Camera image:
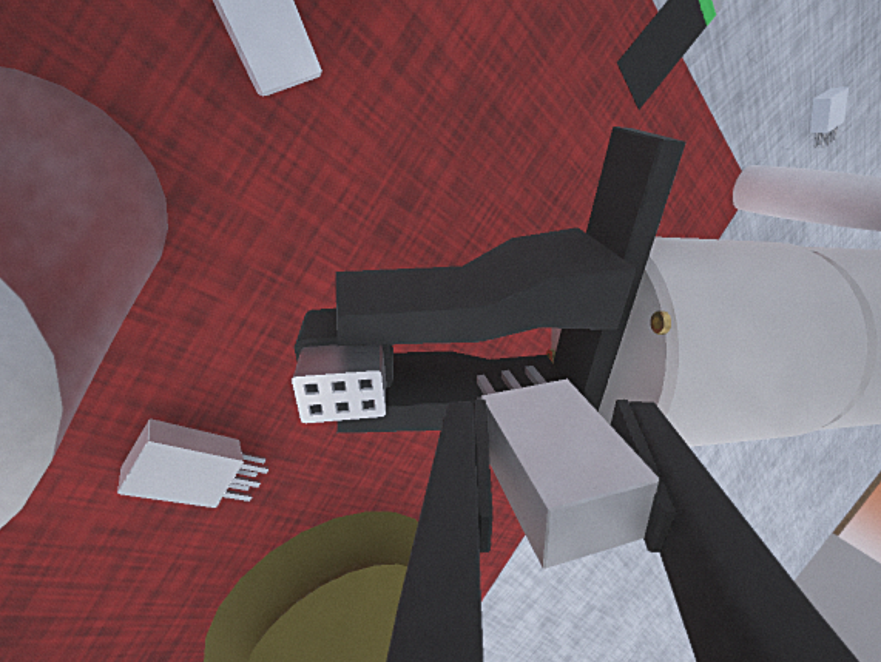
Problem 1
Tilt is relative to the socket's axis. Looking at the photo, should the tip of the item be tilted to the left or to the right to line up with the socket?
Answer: To the right.
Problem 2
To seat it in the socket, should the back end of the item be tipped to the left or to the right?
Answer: left
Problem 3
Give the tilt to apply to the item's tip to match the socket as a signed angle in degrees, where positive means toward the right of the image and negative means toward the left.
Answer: +10°
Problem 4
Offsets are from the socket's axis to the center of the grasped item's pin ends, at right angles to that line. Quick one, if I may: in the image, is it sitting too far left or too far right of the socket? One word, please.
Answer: right
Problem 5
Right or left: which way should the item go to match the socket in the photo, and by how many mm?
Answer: Left, 32.0 mm
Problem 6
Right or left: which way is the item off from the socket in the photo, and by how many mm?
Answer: Right, 32.0 mm
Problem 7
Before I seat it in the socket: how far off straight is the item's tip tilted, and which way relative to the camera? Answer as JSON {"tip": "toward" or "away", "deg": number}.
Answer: {"tip": "away", "deg": 4}
